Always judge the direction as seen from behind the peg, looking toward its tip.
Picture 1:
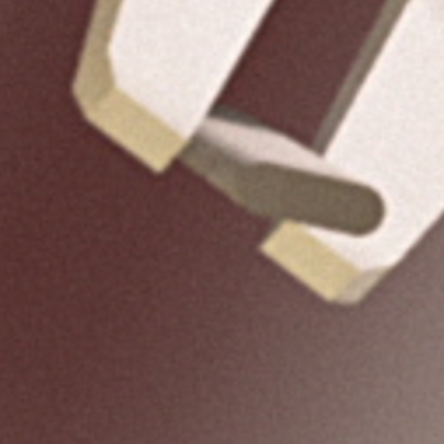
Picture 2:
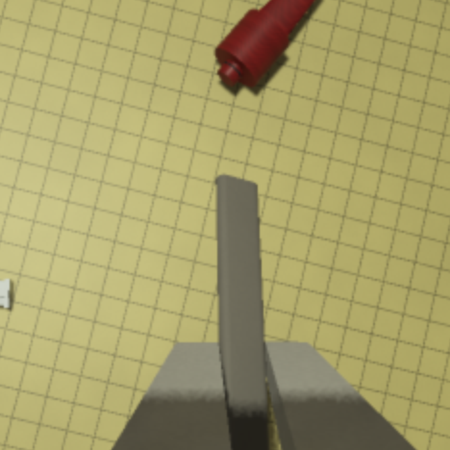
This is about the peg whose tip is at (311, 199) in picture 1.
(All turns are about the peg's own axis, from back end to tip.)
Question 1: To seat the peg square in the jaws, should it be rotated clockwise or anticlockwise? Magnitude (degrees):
anticlockwise, 24°
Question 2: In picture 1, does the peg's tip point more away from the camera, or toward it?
toward
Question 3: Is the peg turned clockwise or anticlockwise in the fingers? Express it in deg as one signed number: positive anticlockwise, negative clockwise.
-24
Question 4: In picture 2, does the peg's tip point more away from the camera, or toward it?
away
